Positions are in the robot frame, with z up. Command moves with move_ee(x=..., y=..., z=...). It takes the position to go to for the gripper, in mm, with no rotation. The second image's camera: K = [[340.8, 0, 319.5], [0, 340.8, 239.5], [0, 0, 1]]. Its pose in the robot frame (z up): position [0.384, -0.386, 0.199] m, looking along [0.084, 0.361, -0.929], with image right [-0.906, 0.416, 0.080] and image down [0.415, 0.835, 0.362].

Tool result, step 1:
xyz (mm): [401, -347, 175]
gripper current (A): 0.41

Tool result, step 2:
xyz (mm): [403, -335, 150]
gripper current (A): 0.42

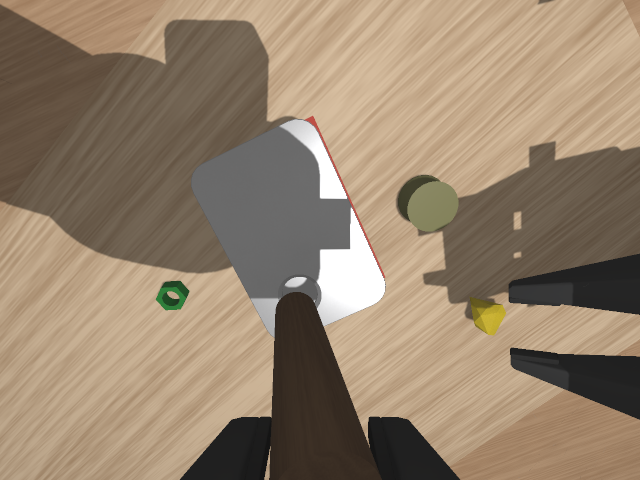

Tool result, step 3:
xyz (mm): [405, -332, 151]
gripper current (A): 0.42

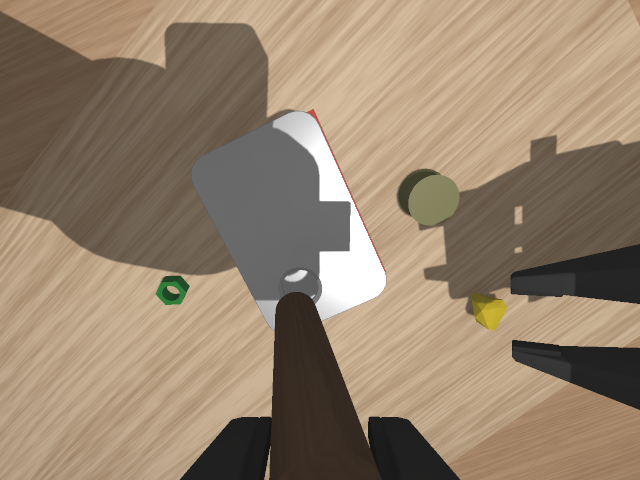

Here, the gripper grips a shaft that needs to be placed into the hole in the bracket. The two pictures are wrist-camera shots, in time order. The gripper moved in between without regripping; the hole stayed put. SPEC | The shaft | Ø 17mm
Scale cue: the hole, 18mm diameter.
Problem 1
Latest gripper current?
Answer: 0.42 A

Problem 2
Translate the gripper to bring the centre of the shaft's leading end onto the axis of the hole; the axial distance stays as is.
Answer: move_ee(x=405, y=-332, z=151)
